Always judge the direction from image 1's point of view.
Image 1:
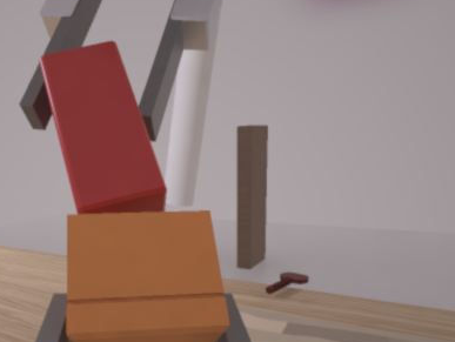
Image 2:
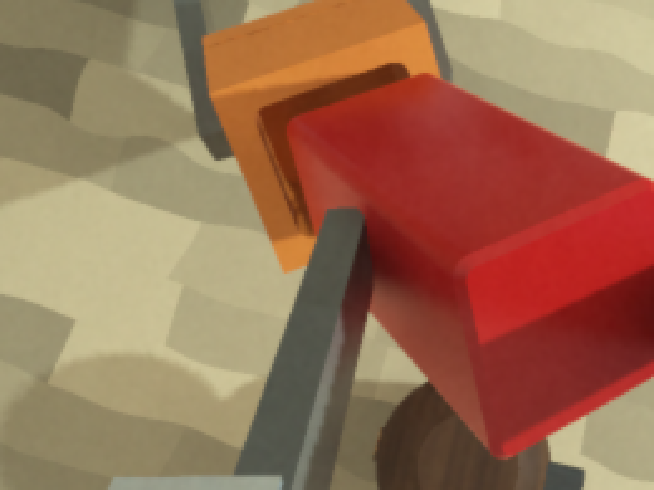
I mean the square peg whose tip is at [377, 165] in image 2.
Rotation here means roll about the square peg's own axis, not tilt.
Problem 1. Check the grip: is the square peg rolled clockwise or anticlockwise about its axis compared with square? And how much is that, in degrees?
10° clockwise
